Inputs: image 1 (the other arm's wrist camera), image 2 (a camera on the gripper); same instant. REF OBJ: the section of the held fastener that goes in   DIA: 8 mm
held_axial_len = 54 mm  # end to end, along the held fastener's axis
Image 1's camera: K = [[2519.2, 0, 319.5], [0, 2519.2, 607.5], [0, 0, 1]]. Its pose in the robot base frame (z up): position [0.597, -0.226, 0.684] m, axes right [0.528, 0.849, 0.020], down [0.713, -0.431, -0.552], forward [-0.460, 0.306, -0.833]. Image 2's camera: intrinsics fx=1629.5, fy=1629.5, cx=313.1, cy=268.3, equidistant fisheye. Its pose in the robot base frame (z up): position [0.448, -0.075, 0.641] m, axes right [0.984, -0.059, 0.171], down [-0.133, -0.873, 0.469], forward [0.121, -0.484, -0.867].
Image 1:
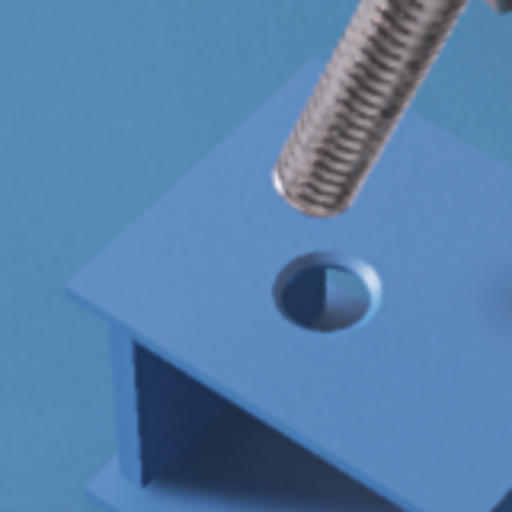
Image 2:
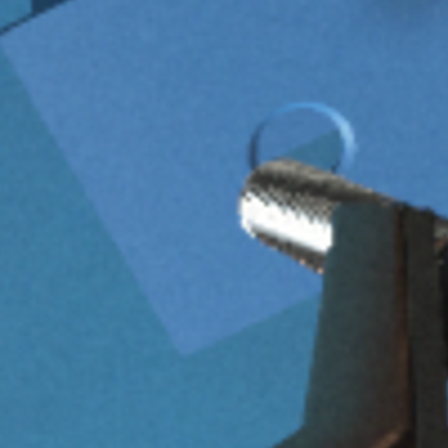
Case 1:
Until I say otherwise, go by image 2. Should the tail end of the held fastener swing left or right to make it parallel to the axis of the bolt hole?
Left
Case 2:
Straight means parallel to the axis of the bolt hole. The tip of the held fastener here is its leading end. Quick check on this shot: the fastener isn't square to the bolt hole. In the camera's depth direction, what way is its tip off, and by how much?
Away from the camera, 12.0°
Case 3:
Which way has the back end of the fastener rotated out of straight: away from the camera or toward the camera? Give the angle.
Toward the camera, 12.0°
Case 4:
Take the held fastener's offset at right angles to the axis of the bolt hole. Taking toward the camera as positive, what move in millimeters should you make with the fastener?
-1 mm
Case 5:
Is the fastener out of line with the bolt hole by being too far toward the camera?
Yes
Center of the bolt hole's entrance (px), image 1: (327,292)
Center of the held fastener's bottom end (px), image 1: (311,186)
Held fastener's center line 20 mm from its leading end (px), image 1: (392,40)
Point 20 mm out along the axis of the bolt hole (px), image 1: (332,142)
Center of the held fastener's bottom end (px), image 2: (278,201)
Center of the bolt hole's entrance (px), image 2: (301,152)
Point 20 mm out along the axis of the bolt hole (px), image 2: (340,248)
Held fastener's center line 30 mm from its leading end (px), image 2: (414,263)
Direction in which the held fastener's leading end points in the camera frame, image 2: [-0.35, -0.19, 0.92]
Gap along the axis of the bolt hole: 11 mm
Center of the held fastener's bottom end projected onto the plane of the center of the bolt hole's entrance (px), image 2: (261,152)
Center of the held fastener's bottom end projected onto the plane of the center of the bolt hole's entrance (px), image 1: (309,263)
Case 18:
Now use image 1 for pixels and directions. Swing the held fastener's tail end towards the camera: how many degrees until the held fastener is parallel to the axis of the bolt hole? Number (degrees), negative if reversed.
-1.7
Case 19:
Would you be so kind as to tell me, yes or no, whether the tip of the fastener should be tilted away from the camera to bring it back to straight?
No
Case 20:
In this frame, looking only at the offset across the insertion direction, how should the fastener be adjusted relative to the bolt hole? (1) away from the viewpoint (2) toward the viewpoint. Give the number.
2
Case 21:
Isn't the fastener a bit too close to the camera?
No
